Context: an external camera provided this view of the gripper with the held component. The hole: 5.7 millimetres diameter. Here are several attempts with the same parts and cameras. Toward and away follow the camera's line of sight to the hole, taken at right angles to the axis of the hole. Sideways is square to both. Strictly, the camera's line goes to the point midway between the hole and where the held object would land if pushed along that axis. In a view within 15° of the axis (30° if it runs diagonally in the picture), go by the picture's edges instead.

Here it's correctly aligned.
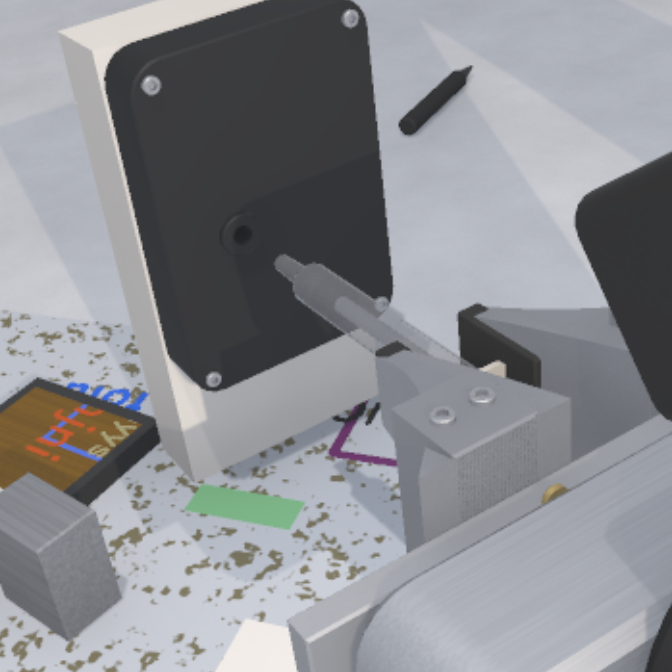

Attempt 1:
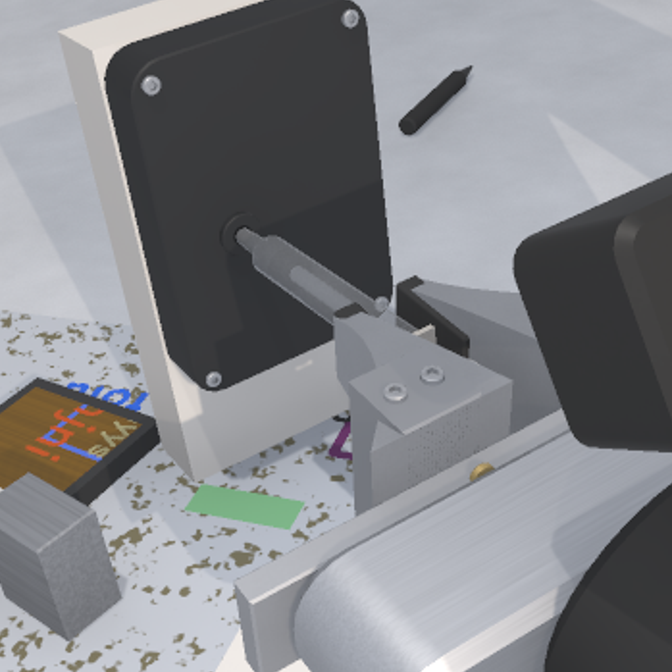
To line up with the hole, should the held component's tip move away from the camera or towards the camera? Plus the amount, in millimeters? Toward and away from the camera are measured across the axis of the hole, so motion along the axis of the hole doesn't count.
0 mm

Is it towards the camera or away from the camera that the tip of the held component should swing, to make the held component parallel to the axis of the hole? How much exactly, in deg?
0°
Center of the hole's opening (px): (242, 235)
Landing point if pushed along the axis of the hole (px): (242, 235)

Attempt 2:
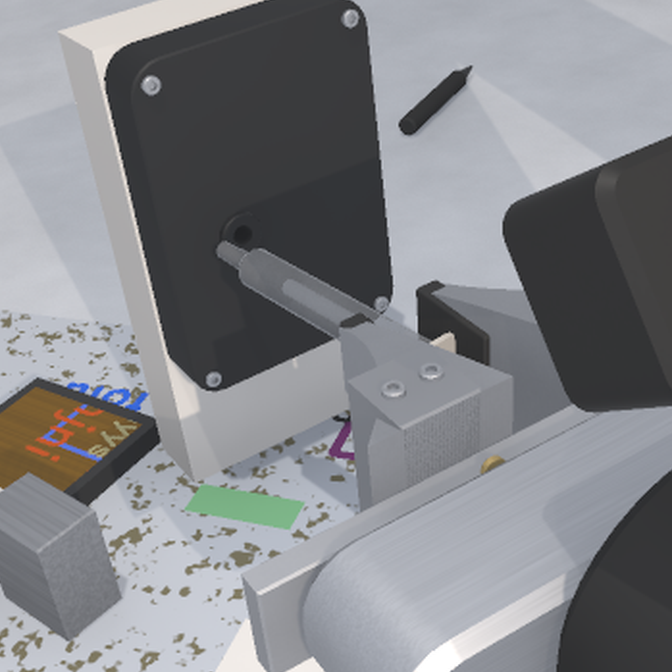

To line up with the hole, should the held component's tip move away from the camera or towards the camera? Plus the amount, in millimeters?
5 mm away

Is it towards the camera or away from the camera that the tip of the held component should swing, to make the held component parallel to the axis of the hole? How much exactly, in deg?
6° away
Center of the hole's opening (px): (242, 235)
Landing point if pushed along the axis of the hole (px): (217, 245)

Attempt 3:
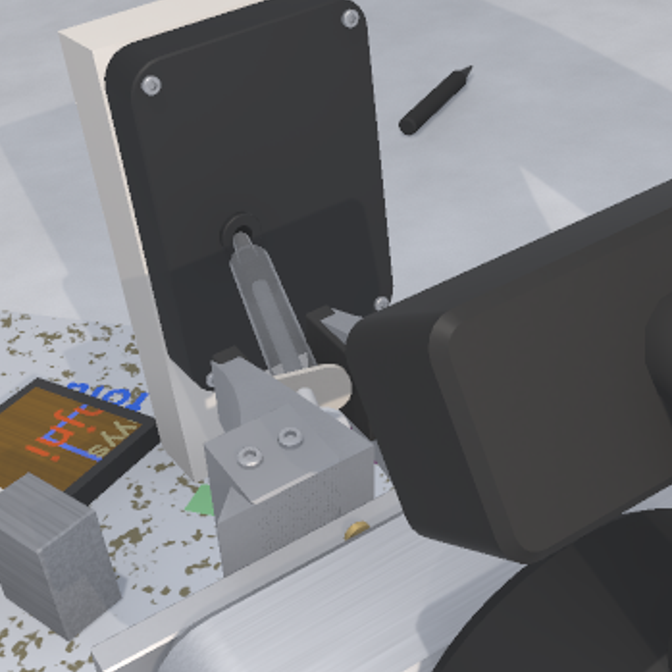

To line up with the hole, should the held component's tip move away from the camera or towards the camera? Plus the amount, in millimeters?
1 mm away

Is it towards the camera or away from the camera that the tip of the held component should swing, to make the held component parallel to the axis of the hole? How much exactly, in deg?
13° towards
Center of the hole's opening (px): (242, 235)
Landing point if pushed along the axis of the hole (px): (238, 238)

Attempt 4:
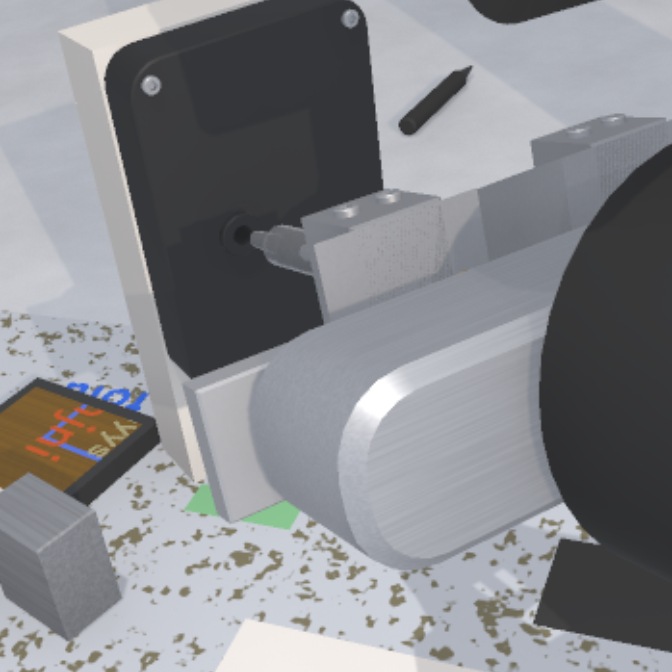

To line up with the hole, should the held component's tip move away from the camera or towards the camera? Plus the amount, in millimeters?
2 mm away

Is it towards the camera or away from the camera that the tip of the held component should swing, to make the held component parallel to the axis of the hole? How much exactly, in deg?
12° towards
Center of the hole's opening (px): (242, 235)
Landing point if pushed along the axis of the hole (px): (241, 227)

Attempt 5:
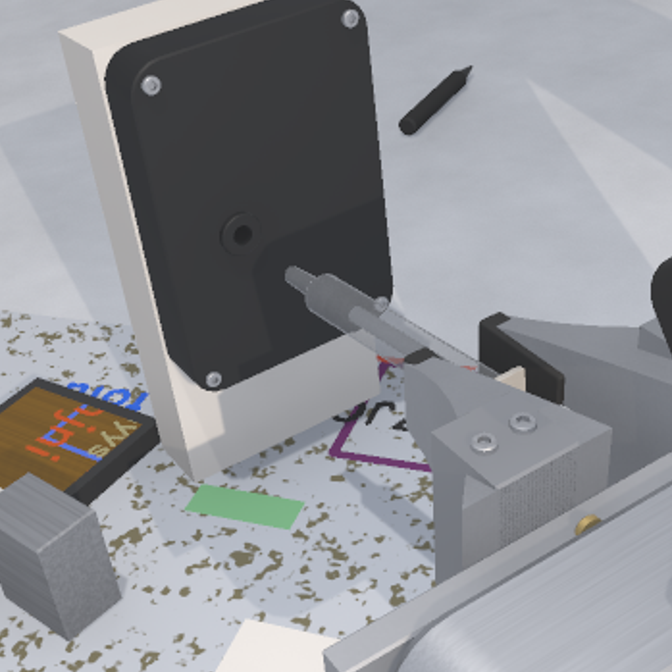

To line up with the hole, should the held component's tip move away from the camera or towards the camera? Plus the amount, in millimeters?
1 mm towards

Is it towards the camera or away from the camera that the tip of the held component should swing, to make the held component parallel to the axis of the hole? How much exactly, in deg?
0°
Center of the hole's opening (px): (242, 235)
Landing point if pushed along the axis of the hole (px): (244, 240)
